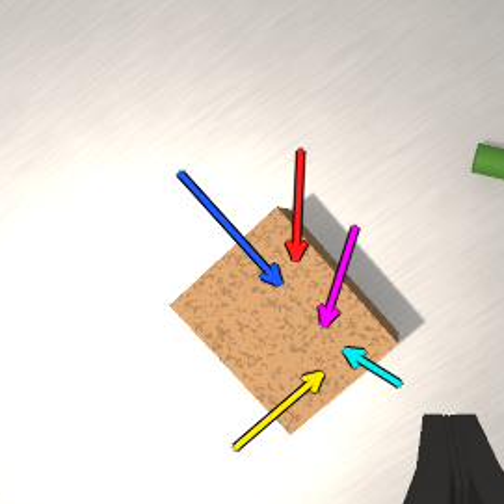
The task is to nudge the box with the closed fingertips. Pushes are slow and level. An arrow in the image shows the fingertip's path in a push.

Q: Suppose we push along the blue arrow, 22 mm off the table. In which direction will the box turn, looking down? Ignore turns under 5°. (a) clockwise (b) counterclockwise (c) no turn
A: a
